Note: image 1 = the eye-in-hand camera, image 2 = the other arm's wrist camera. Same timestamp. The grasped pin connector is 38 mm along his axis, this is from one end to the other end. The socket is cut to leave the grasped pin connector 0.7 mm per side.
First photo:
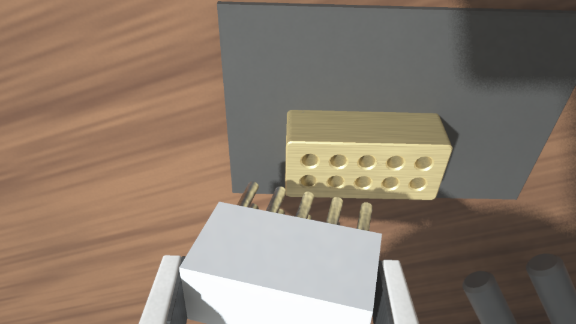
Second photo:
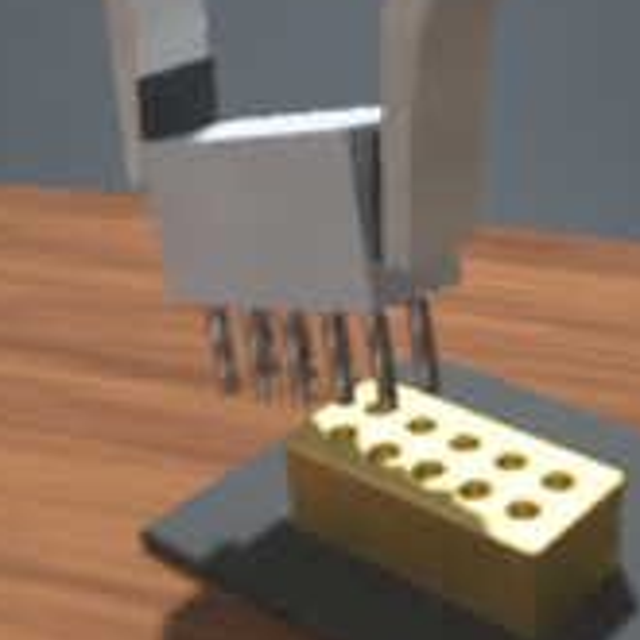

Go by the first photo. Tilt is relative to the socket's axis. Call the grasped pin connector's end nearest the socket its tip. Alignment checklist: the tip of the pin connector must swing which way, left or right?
left
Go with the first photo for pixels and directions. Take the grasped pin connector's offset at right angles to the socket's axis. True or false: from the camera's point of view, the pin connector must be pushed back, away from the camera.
False
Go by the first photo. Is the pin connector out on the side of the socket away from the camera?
Yes
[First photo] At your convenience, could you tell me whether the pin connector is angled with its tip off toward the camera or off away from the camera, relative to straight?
Away
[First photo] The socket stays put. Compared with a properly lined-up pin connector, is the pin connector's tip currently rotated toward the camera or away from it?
The tip is rotated 10° away from the camera.
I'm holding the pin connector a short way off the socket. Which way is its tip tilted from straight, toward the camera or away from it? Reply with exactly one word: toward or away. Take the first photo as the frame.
away
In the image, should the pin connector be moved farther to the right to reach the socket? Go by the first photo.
Yes
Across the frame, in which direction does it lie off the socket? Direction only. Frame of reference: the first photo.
left
